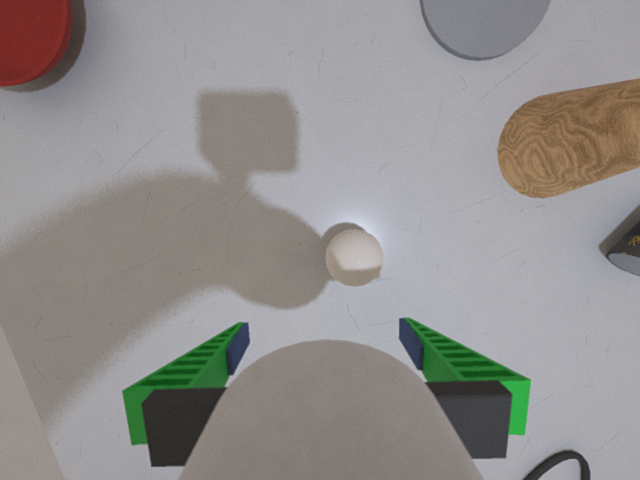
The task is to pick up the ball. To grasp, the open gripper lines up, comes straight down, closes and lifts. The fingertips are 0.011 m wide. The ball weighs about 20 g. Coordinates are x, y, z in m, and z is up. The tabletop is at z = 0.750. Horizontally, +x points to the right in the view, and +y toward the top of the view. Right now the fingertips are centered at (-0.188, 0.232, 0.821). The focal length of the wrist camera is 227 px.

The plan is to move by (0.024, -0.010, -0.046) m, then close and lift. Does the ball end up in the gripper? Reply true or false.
false

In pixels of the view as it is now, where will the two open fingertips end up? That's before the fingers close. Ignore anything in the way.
(304, 309) and (410, 306)

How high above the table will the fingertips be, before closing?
0.025 m

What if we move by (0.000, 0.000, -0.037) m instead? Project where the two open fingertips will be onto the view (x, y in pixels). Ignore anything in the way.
(266, 302) and (379, 298)

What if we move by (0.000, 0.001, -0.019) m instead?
(259, 312) and (387, 309)

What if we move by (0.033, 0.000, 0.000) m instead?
(314, 332) and (463, 328)

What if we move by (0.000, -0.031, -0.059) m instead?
(274, 327) and (370, 325)

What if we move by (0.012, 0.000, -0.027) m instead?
(282, 308) and (403, 304)

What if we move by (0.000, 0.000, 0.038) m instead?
(214, 394) and (437, 388)

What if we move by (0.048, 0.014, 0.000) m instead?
(344, 306) and (496, 301)

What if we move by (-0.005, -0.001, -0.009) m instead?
(244, 325) and (383, 321)
